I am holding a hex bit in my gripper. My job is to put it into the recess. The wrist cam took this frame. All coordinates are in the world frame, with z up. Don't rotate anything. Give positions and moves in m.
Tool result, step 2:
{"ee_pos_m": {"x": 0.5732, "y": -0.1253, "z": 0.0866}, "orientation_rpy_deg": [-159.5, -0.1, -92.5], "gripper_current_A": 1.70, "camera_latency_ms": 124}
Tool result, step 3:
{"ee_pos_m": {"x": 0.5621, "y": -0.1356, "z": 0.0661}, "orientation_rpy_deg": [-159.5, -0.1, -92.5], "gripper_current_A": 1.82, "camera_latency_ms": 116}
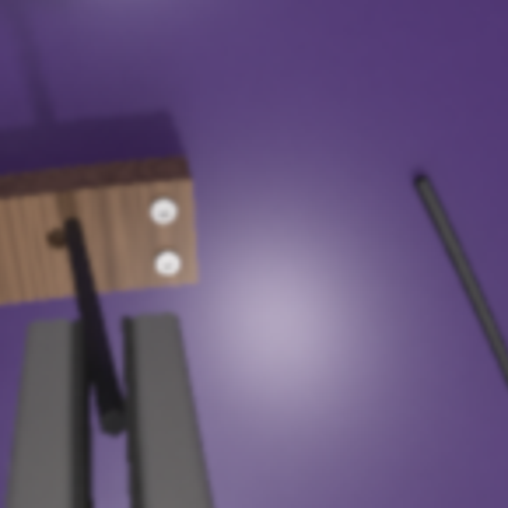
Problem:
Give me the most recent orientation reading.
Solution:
[-159.5, -0.1, -92.5]
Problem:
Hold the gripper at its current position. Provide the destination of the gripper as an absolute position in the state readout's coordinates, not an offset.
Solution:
{"x": 0.5621, "y": -0.1356, "z": 0.0661}
